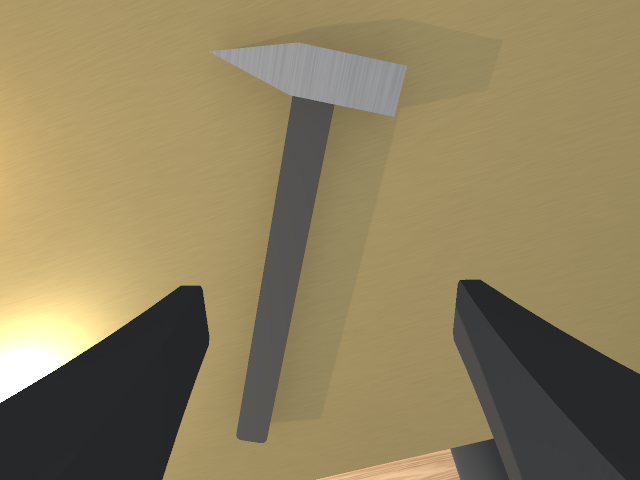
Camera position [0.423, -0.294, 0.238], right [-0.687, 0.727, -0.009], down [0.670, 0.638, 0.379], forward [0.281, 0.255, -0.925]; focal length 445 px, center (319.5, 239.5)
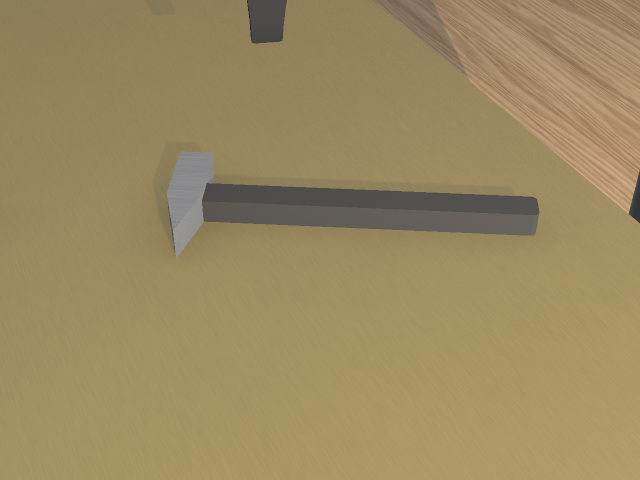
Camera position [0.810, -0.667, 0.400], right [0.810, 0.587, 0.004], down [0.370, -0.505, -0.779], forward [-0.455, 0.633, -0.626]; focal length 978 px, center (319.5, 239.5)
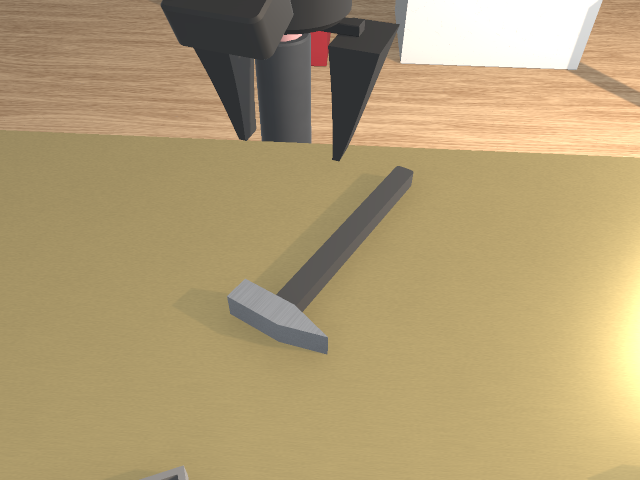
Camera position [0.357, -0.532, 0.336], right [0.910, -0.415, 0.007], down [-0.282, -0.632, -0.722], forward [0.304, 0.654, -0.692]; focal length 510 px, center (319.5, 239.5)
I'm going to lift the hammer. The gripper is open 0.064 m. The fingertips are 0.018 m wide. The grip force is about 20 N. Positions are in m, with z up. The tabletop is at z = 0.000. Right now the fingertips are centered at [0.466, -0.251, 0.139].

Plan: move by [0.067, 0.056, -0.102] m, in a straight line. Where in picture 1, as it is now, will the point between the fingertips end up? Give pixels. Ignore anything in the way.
[316, 350]

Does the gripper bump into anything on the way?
No.

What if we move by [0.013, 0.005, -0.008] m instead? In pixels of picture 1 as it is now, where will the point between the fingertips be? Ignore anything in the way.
[311, 336]

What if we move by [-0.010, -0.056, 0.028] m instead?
[122, 158]
